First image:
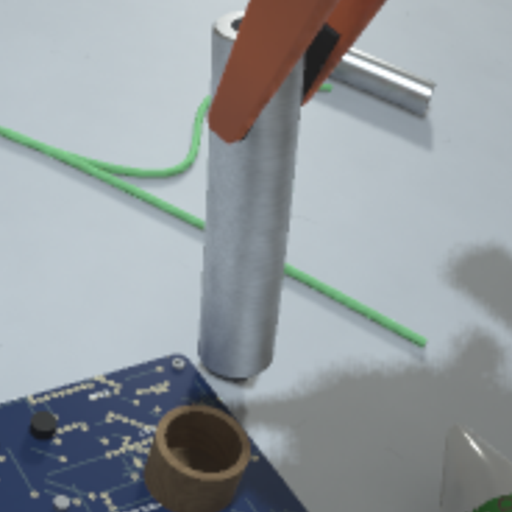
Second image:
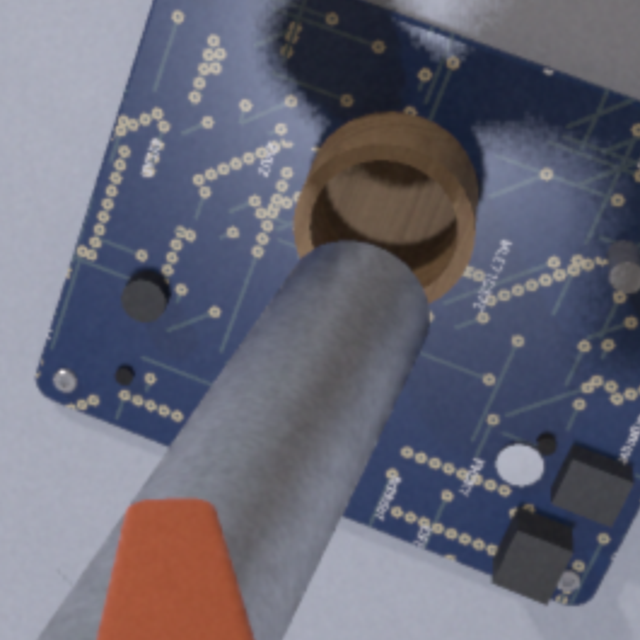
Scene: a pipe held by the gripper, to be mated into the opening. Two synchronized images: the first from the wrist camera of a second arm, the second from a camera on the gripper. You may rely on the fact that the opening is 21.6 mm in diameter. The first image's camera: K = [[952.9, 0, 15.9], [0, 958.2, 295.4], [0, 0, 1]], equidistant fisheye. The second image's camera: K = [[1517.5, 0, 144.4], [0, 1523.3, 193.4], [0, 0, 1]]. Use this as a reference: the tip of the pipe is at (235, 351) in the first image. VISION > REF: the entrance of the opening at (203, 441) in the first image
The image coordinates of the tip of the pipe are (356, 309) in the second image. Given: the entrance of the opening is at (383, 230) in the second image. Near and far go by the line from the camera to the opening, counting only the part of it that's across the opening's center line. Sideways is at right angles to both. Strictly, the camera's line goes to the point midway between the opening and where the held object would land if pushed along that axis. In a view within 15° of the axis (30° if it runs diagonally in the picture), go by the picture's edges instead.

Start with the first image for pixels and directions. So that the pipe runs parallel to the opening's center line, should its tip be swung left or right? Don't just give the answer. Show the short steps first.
Tip at (235, 351)
50 mm back along its center line: (250, 175)
If it were straight, that would be at (292, 184)
The difference has a component of 42.5 px left
At about 4.63 px/mm, that's 42.5 / 4.63 = 9.2 mm
Its back end leans asin(9.2 / 50) = 11° that way, so its tip points right
=> left

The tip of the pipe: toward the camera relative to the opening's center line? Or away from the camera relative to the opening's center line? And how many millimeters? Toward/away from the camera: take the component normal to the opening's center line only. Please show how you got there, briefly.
The first image: tip at (235, 351), opening at (203, 441)
The second image: tip at (356, 309), opening at (383, 230)
Let g be the gap along the axis, d the offset away from the first image's camera, and s the offset to the right in the first image
s ≈ -0.2 mm
In the first image it looks 23.2 mm out along the axis: 0.69 g + 0.73 d = 23.2
In the second image it looks 10.4 mm out along the axis: 0.36 g - 0.78 d - 0.51 s = 10.4
Solving: g = 32.0 mm, d = 1.6 mm
=> away, 1.6 mm
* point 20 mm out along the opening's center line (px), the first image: (222, 390)
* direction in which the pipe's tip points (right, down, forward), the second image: [0.38, -0.39, 0.84]
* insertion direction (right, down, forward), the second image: [0.23, -0.33, 0.92]
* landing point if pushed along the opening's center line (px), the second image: (377, 221)
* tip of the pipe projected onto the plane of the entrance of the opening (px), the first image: (204, 437)
